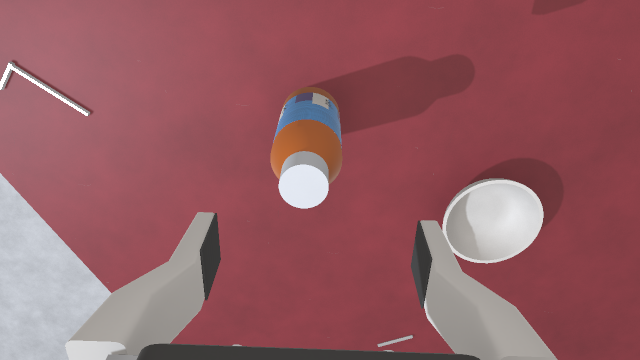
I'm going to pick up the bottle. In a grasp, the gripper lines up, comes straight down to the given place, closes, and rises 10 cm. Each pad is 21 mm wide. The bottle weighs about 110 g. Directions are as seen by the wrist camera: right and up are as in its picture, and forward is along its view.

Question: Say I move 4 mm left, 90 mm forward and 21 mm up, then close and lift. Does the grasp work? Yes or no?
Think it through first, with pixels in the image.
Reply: Open fingertips: [245, 180] and [374, 184]
Their height above the table: 112 mm
Way in: clear.
The fingers overlap it by 6 mm from their tips.
Width at the pads: 27 mm
Once gripped, the pads press on it head-on.
Weight: about 110 g
Center of mass: [308, 140], 0 mm horizontally from the middle of where it's gripped
The pads can hold that.
Answer: Yes

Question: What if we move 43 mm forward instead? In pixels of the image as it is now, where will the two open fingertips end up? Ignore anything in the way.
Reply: [239, 225] and [395, 231]

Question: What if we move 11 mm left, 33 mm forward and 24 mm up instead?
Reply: [210, 173] and [374, 179]
